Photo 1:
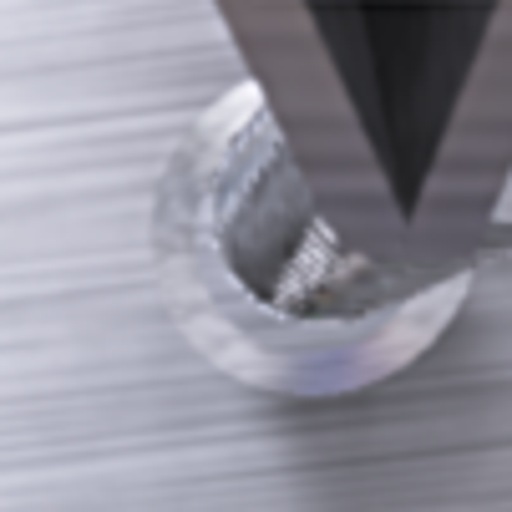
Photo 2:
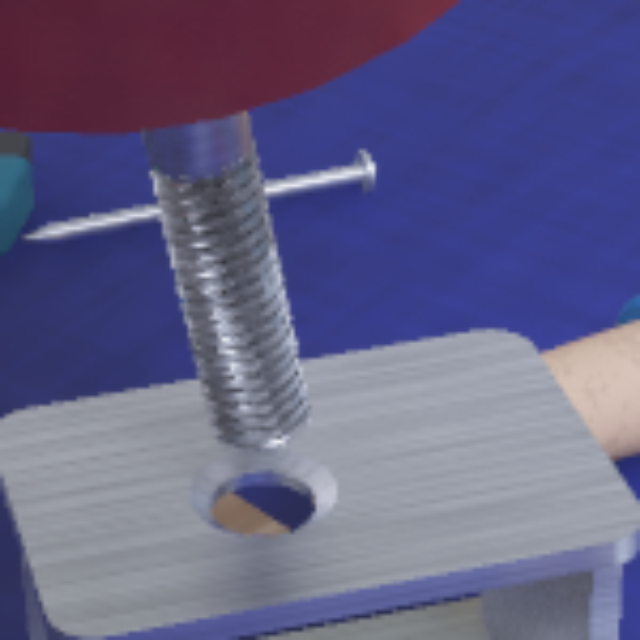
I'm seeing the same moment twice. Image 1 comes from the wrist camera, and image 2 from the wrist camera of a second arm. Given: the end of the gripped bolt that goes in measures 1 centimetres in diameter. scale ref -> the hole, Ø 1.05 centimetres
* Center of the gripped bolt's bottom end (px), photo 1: x=322, y=208
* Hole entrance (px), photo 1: x=313, y=230
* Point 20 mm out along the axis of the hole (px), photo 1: x=348, y=158
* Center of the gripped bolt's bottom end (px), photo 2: x=261, y=423
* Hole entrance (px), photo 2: x=262, y=491
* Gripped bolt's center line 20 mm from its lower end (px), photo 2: x=223, y=251
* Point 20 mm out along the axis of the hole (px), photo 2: x=256, y=320
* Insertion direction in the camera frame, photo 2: [0.07, 0.85, 0.52]
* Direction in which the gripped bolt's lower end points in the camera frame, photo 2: [0.21, 0.83, 0.52]
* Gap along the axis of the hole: 8 mm
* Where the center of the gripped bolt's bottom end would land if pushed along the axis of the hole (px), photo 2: x=263, y=490
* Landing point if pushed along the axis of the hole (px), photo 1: x=310, y=234

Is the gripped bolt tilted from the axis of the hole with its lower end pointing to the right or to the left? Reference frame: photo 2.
Right

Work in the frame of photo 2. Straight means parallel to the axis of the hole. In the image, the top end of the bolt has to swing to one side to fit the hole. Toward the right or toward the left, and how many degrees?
Toward the right, 8°

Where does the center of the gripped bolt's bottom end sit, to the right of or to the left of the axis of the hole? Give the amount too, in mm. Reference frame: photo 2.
0 mm

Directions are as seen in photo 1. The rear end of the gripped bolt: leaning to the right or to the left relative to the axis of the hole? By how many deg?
Right, 8°
